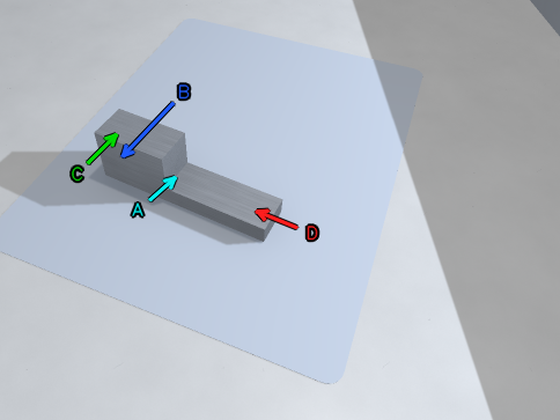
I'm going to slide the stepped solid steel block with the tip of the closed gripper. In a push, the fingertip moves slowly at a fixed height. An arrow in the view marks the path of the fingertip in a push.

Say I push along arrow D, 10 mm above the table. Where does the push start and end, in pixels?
From [296, 227] to [257, 211]

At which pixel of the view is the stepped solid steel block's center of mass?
[167, 168]

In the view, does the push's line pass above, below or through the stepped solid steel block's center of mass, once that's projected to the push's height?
Through it

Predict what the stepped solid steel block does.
It slides along with almost no turn.
